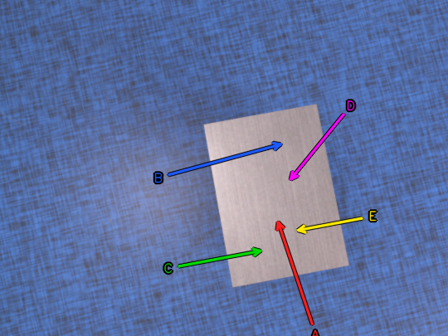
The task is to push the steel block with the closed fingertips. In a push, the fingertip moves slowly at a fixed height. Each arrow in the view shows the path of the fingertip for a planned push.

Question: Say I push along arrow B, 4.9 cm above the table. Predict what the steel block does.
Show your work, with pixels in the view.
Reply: The push goes from (168, 174) to (280, 144).
In the view, it goes mostly right.
The center of mass is at (273, 199).
The push's line passes above the center of mass.
Pushing right, above the center of mass, turns it clockwise.
Answer: It slides, and turns clockwise by about 35° (seen from above).
